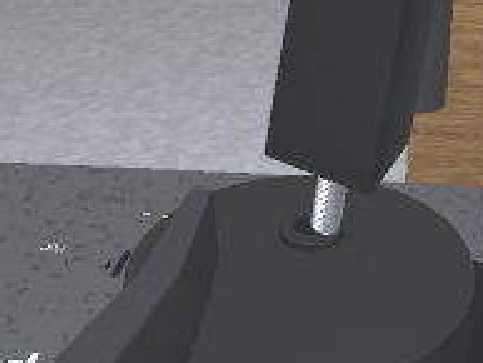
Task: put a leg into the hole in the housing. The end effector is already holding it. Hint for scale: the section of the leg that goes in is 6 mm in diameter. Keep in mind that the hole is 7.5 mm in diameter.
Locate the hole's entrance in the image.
(311, 225)
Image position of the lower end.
(325, 225)
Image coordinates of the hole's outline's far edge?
(311, 215)
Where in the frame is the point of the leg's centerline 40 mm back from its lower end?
(356, 50)
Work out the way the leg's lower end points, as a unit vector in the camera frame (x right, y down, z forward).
[-0.16, 0.74, 0.65]
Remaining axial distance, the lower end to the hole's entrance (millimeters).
1.7 mm
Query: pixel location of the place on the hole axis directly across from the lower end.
(311, 218)
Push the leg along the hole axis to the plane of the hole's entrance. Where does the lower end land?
(325, 232)
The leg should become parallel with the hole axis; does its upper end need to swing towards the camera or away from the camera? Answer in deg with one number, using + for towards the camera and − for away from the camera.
-7
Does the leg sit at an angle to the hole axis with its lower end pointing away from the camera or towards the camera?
away
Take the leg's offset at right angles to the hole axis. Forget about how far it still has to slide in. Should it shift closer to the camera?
No
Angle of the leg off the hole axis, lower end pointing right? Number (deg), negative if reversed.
-8
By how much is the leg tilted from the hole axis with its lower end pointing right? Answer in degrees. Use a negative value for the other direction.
-8
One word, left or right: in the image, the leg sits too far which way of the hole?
right
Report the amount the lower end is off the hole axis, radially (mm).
4.0 mm
